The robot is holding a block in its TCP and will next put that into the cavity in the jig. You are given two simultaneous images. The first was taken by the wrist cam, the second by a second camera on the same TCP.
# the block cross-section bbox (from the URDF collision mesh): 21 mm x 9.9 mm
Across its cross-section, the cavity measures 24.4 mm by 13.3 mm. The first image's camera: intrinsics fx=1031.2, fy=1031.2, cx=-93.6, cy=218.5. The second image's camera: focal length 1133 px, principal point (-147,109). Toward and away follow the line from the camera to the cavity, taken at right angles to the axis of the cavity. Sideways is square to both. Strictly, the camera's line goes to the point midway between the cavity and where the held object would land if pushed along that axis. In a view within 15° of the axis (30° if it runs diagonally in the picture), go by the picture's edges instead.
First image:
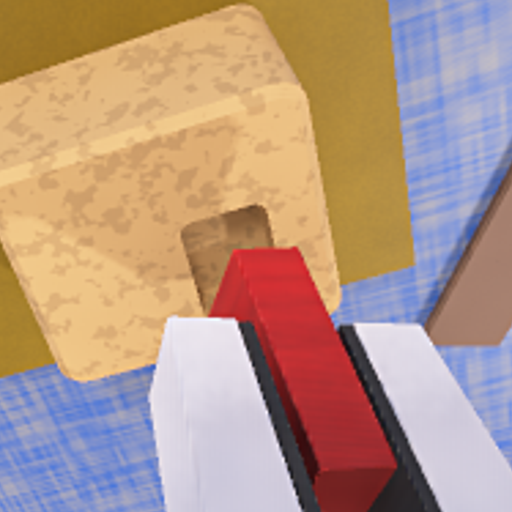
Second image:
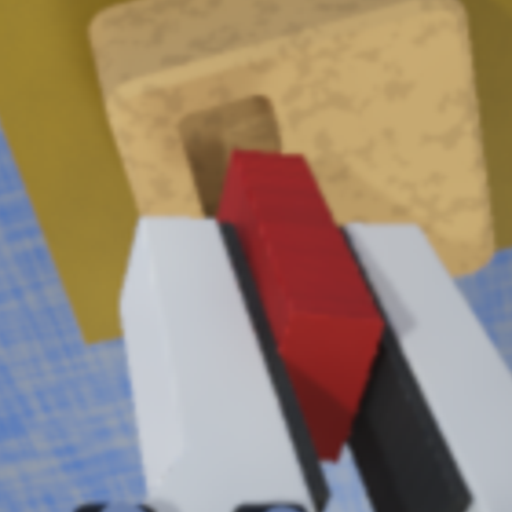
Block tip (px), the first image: (247,294)
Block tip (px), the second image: (253,215)
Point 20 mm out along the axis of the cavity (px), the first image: (271,363)
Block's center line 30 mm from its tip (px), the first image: (316,468)
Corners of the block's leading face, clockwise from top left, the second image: (231,147), (306,154), (274,279), (204,273)
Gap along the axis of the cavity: 8 mm
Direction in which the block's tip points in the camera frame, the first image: [-0.07, -0.71, 0.70]
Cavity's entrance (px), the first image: (235,267)
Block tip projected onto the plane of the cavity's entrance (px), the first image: (233,258)
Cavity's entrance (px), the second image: (239,171)
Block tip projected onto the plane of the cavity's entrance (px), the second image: (240,182)
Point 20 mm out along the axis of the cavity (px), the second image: (273,261)
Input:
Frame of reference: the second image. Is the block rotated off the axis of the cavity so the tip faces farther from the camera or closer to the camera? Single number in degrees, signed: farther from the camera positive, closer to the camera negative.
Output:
6
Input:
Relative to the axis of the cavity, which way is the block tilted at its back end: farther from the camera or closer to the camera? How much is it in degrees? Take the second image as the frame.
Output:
Closer, 6 deg
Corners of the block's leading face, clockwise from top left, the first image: (233,248), (299,246), (260,335), (199,338)
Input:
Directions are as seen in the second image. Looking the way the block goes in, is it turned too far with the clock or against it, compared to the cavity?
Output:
With it
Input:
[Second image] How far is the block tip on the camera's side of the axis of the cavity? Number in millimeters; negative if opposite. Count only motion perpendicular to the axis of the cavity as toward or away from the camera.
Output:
-2
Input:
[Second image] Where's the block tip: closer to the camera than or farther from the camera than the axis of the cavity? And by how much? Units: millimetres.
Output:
Farther, 2 mm
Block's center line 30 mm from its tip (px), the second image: (303,355)
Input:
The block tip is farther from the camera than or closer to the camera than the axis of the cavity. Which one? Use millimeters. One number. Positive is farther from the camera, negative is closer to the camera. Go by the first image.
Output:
-2
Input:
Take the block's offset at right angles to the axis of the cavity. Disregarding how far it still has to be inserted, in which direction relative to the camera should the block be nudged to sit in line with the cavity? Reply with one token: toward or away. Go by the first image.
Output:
away
